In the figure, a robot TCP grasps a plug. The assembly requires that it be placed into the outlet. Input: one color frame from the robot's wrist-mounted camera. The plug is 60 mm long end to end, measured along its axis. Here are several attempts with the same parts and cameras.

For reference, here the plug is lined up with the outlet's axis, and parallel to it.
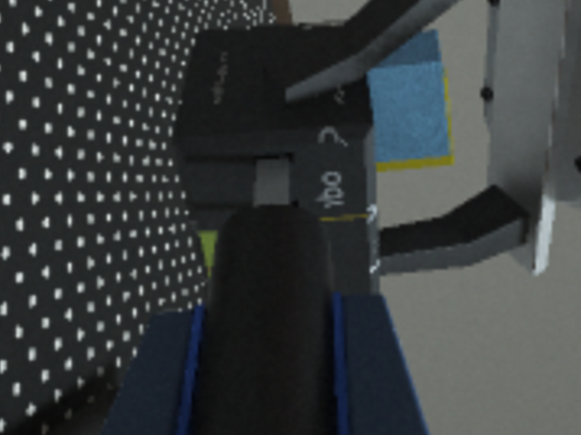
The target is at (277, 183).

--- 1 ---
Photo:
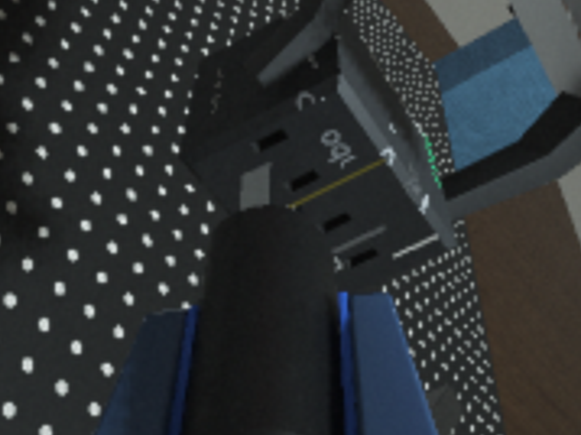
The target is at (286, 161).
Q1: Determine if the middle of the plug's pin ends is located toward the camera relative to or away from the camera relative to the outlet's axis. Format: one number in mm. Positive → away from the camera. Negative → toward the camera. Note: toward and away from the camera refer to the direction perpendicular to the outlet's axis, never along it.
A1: 1
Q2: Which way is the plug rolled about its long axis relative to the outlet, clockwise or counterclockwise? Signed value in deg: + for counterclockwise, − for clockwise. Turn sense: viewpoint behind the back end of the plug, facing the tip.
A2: -2
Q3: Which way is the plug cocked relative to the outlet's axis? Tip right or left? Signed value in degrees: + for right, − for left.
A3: 0
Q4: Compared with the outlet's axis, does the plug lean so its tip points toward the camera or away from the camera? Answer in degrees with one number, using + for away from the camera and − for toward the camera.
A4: 0
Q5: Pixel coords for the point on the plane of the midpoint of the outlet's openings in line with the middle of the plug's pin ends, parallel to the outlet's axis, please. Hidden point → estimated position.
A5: (275, 166)

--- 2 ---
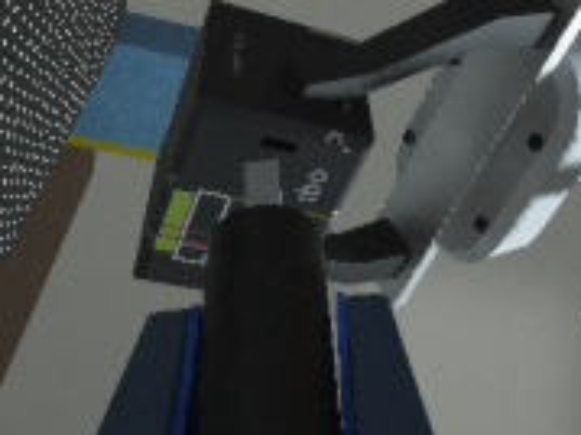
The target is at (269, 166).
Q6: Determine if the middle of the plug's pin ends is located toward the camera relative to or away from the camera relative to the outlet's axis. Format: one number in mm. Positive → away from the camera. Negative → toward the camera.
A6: -3
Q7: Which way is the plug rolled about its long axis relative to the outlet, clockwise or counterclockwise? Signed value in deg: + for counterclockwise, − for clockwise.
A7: 24
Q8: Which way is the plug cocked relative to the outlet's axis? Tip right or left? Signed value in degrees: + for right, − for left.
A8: -1
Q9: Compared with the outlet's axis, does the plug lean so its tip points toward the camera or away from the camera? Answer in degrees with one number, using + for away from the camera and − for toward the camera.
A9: 2
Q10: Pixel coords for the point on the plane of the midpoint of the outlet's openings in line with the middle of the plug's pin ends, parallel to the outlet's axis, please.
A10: (266, 155)

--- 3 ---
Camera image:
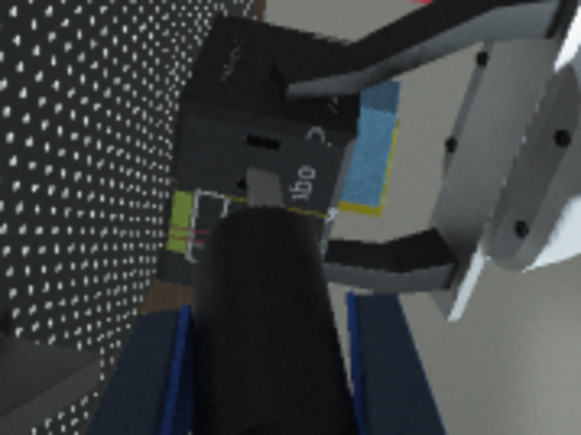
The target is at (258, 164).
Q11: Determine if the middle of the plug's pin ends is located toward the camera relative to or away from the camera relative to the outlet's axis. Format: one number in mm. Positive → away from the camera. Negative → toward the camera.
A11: -4
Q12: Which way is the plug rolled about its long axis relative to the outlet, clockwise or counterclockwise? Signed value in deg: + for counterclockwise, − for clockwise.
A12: -15
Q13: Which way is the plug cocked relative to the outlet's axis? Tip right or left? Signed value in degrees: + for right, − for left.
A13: -12
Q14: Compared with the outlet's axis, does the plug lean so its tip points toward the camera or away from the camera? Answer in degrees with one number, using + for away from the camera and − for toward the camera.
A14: 6
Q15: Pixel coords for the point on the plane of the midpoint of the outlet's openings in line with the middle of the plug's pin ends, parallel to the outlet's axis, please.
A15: (260, 152)

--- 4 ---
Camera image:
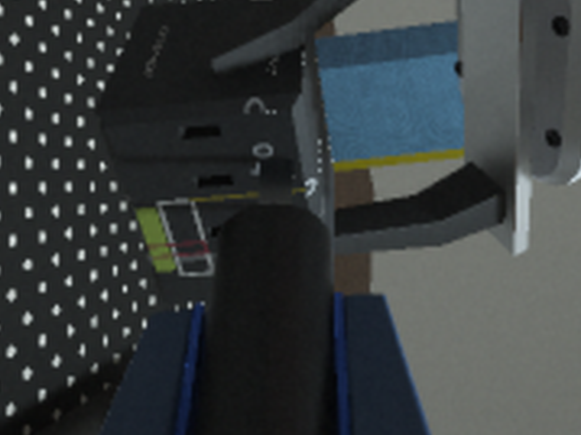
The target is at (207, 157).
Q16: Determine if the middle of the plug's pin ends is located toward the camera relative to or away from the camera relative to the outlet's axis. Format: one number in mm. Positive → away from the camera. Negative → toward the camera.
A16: 5
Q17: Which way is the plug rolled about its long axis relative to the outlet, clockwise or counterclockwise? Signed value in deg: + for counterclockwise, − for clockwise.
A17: -8
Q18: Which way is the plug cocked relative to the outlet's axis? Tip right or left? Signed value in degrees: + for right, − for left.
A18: -2
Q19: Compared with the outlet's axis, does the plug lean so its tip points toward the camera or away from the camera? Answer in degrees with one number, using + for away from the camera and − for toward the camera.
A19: 1
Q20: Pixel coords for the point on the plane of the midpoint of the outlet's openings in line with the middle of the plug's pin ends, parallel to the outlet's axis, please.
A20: (277, 183)

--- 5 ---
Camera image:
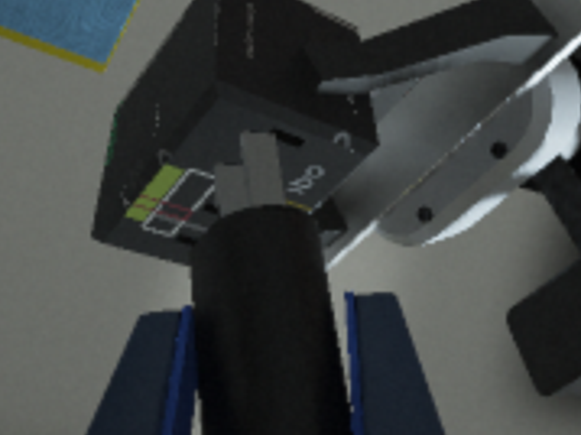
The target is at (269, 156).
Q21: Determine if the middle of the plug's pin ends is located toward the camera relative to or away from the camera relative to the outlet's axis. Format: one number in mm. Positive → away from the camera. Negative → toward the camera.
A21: -11
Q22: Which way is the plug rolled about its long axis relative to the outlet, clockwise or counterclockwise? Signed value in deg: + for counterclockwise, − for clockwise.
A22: 7
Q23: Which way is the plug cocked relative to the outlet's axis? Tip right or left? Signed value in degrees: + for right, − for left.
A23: -6
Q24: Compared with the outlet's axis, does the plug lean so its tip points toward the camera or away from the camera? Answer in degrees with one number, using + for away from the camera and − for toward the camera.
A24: -14
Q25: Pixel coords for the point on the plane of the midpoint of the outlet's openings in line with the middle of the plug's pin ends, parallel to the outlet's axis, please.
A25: (243, 121)

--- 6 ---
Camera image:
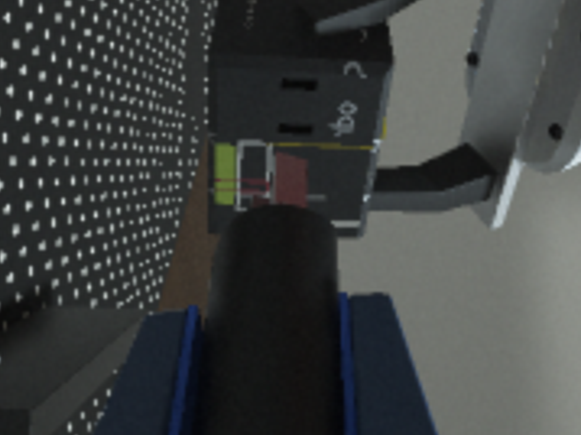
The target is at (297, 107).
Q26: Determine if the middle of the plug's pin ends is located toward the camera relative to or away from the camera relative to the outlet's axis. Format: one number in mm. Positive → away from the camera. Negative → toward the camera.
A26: 3
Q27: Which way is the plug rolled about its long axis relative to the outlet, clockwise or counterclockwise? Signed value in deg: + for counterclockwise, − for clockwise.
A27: -18
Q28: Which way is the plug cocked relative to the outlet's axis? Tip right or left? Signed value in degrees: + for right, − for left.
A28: 0
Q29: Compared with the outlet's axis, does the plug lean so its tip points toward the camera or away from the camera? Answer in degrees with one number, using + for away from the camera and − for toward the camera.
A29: 0
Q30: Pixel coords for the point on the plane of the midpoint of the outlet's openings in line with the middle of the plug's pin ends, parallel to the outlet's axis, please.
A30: (280, 118)
